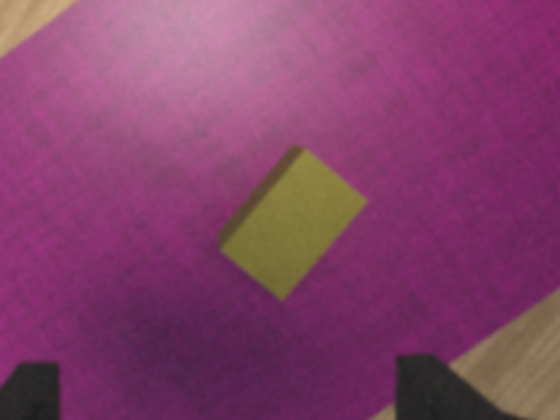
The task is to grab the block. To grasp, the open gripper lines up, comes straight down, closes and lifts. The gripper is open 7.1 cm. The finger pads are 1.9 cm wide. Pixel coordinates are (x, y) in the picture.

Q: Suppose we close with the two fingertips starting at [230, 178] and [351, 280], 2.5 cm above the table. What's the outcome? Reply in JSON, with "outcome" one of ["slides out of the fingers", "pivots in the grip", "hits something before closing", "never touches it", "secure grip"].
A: {"outcome": "secure grip"}
